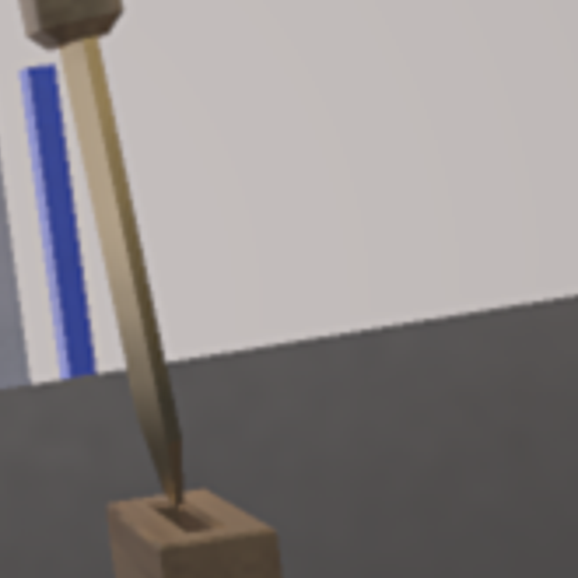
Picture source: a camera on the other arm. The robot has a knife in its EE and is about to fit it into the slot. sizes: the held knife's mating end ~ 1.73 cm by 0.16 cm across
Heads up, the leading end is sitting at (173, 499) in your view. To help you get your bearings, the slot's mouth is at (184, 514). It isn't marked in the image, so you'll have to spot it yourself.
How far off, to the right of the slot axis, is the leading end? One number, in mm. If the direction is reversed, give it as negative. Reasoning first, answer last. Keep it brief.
Leading end at (173, 499), slot at (184, 514)
Gap along the axis ≈ 1.5 mm
Pushed straight in, it lands at (175, 513)
Its miss has a component of 8.9 px to the left
Scale that way ≈ 9.41 px/mm
Offset = 8.9 / 9.41 = 0.9 mm
=> -0.9
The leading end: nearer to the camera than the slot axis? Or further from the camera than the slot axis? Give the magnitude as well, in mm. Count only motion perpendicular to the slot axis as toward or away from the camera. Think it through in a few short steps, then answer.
Leading end at (173, 499), slot at (184, 514)
Gap along the axis ≈ 1.5 mm
Pushed straight in, it lands at (175, 513)
Its miss has a component of 2.7 px further from the camera
Scale that way ≈ 1.74 px/mm
Offset = 2.7 / 1.74 = 1.6 mm
=> Further, 1.6 mm
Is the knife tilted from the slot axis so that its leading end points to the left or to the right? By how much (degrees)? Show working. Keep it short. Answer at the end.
Leading end at (173, 499)
50 mm back along its center line: (77, 43)
If it were straight, that would be at (112, 38)
The difference has a component of 35.0 px to the left
At about 9.53 px/mm, that's 35.0 / 9.53 = 3.7 mm
Its rear end leans asin(3.7 / 50) = 4° that way, so its leading end points to the right
=> Right, 4 degrees
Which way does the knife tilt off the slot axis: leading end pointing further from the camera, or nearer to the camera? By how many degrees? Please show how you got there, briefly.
If it were straight, the knife would be seen about 80° from end-on
It's seen about 76° from end-on
Its rear end leans 80 - 76 = 4° nearer to the camera, so its leading end points further from the camera
=> Further, 4 degrees
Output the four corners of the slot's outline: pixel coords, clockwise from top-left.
(152, 503), (177, 499), (220, 527), (192, 531)
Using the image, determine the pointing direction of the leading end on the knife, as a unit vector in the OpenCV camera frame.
[0.22, 0.97, 0.10]
